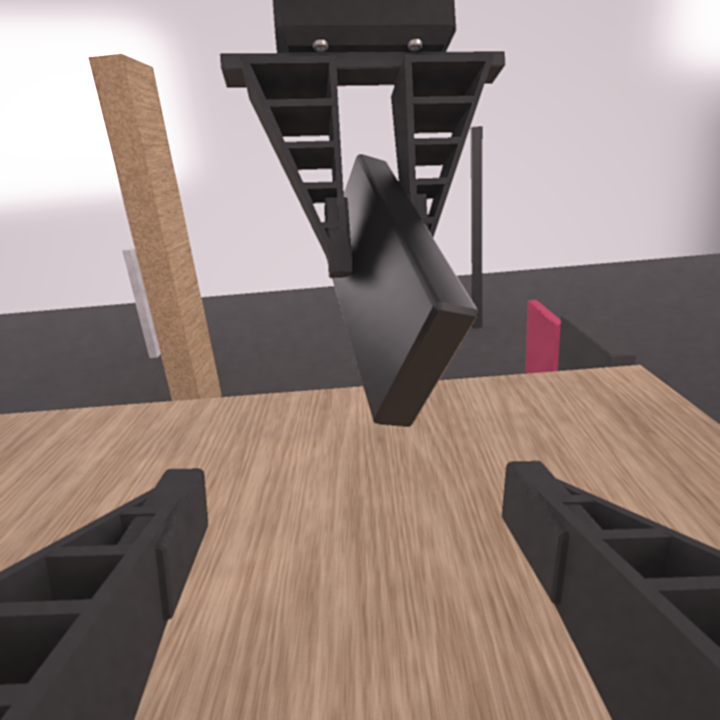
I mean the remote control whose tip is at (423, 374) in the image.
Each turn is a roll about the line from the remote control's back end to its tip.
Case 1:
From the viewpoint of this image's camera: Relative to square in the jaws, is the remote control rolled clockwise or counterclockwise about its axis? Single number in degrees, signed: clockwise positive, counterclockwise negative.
19
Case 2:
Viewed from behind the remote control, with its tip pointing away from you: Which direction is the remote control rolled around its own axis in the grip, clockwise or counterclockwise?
Counterclockwise
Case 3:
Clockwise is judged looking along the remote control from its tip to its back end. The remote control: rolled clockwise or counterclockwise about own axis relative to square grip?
Clockwise
